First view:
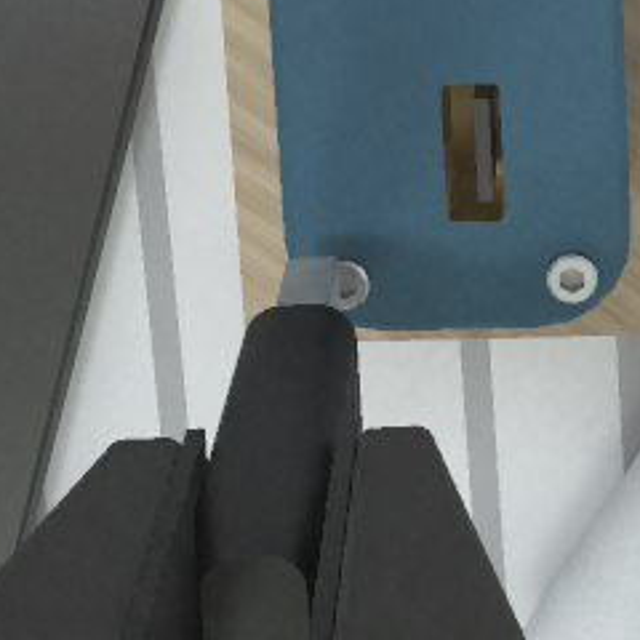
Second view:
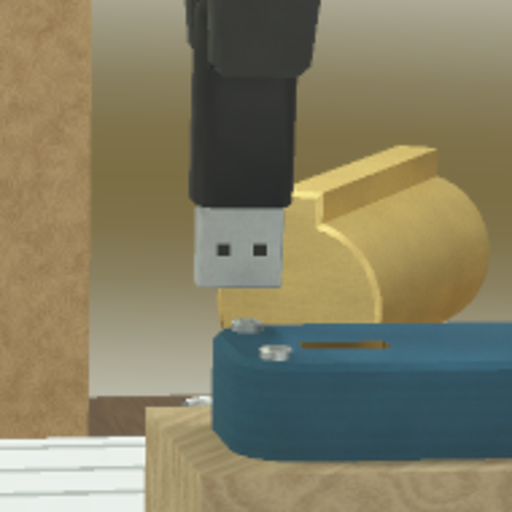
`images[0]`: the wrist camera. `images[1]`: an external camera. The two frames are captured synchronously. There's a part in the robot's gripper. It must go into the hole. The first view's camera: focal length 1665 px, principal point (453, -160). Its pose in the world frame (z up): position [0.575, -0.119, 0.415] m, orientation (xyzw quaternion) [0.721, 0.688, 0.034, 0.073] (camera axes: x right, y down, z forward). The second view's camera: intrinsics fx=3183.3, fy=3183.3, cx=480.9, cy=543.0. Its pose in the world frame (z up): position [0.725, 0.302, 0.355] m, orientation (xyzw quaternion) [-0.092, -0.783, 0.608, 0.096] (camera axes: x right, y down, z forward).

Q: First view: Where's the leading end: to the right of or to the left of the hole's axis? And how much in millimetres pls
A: 10.2 mm left
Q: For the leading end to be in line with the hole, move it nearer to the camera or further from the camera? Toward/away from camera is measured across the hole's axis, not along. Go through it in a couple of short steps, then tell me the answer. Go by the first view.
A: The first view: leading end at (316, 321), hole at (473, 153)
The second view: leading end at (237, 285), hole at (344, 345)
Let g be the gap along the axis, d the offset away from the first view's camera, and s the offset to the right in the first view
s ≈ -10.2 mm
In the first view it looks 16.0 mm out along the axis: 0.33 g + 0.94 d + 0.1 s = 16.0
In the second view it looks 8.0 mm out along the axis: 0.98 g + 0.01 d - 0.18 s = 8.0
Solving: g = 6.1 mm, d = 16.0 mm
Final answer: Nearer
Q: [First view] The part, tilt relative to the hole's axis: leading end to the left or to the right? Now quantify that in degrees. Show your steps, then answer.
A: Leading end at (316, 321)
30 mm back along its center line: (281, 508)
If it were straight, that would be at (259, 510)
The difference has a component of 20.9 px to the right
At about 14.41 px/mm, that's 20.9 / 14.41 = 1.5 mm
Its rear end leans asin(1.5 / 30) = 3° that way, so its leading end points to the left
Final answer: 3° left
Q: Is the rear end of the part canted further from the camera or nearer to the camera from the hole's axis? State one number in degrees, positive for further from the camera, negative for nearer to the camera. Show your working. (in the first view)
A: Leading end at (316, 321)
30 mm back along its center line: (281, 508)
If it were straight, that would be at (259, 510)
The difference has a component of 6.2 px nearer to the camera
At about 13.28 px/mm, that's 6.2 / 13.28 = 0.5 mm
Its rear end leans asin(0.5 / 30) = 1° that way, so its leading end points further from the camera
Final answer: -1
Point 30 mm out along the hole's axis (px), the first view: (456, 294)
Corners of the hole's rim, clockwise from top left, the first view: (440, 85), (499, 83), (505, 220), (447, 222)
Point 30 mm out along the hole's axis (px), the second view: (351, 131)
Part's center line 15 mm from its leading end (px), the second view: (241, 181)
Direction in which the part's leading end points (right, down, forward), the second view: [-0.05, 0.96, 0.29]
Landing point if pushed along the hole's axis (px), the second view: (236, 327)
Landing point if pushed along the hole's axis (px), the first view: (325, 292)
